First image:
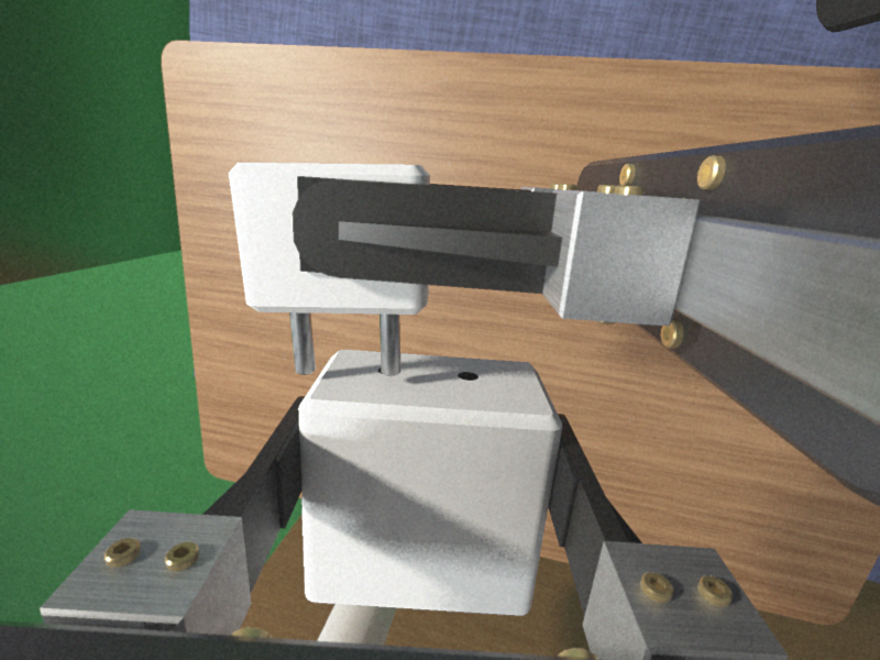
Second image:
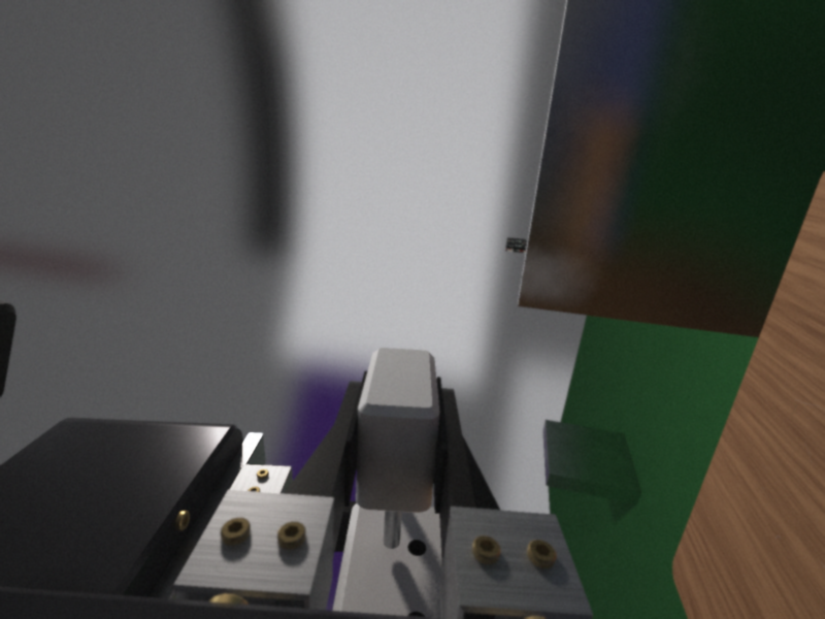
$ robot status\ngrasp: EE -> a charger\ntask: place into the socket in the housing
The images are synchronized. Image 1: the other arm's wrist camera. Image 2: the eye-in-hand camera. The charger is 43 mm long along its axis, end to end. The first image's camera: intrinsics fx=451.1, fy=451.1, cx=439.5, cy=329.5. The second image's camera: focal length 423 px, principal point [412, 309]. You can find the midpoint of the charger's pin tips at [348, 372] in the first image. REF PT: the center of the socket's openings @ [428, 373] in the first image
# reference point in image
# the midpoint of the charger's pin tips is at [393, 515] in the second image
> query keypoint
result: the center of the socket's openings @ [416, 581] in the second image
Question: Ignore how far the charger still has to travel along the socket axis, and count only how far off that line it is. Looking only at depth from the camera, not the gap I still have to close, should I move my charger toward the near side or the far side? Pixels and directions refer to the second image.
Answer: Toward the near side.
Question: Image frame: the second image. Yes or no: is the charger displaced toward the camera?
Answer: No
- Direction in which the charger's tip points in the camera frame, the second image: [-0.06, 0.96, 0.29]
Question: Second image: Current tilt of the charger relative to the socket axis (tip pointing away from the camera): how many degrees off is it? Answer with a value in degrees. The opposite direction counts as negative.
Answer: -3.1
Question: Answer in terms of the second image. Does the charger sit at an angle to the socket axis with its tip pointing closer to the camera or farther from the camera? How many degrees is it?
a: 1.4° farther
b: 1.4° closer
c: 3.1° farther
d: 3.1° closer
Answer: d
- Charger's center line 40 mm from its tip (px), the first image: [336, 183]
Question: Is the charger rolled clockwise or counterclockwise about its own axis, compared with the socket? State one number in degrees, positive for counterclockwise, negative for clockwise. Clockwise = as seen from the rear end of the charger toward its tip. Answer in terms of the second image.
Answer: 0.0
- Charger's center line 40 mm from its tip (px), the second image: [401, 385]
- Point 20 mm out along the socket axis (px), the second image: [424, 518]
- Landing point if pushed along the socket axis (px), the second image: [393, 520]
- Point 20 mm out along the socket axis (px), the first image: [433, 291]
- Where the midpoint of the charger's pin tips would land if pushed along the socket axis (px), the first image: [348, 380]
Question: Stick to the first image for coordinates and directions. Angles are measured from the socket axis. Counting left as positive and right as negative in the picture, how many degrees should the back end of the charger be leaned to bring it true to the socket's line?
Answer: -3.2°
